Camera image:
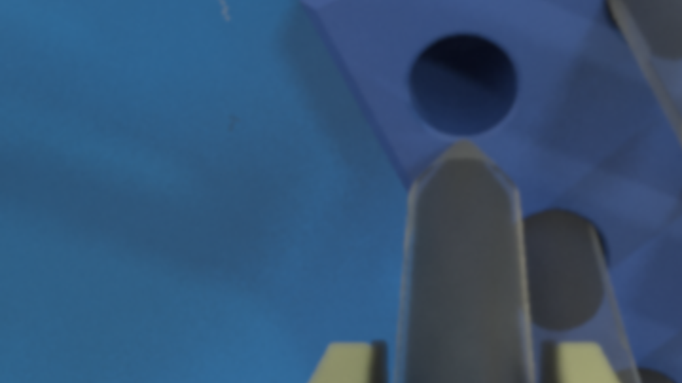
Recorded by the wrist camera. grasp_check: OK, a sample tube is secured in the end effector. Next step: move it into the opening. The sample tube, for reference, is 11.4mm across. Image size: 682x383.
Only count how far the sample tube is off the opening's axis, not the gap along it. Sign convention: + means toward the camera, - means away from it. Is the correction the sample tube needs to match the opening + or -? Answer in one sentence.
The correction is +.
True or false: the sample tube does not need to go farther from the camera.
True
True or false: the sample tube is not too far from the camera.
False
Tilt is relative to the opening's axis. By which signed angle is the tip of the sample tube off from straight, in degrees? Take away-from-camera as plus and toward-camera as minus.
-7°
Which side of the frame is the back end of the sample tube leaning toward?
Left
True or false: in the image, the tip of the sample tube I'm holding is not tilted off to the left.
True
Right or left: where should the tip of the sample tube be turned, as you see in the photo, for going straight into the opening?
left
